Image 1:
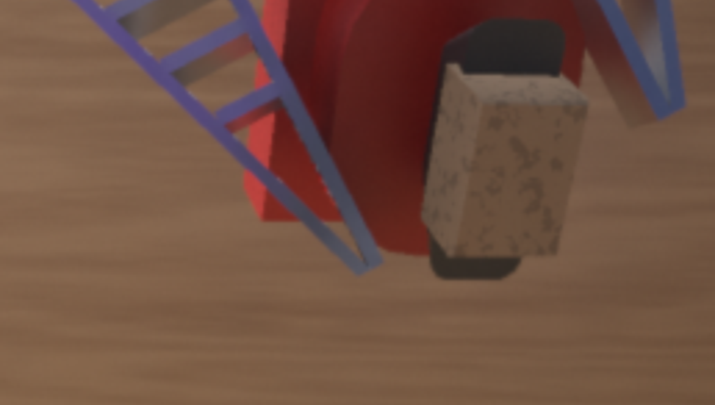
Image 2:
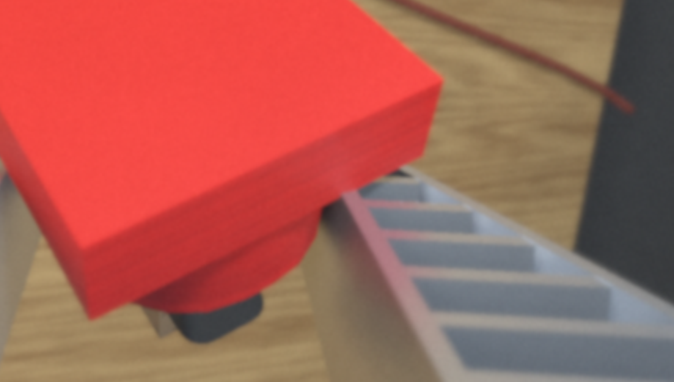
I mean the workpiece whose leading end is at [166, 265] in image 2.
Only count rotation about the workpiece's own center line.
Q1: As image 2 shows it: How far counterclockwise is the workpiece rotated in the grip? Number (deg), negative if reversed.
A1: 32
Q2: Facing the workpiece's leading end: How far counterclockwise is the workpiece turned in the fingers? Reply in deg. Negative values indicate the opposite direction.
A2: -32
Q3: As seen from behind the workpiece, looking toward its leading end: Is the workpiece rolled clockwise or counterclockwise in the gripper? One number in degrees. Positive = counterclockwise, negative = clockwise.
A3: 32
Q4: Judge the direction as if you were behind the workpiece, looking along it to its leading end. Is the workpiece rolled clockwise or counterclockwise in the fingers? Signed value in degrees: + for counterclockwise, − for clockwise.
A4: 32
